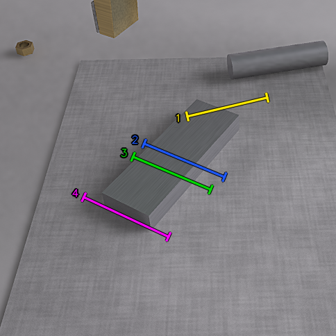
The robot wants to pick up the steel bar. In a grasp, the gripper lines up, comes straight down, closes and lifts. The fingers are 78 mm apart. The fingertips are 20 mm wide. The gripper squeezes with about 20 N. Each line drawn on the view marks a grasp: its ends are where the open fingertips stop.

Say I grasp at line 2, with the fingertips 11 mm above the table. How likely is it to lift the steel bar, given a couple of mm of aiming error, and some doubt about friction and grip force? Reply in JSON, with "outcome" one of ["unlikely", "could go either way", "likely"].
{"outcome": "likely"}
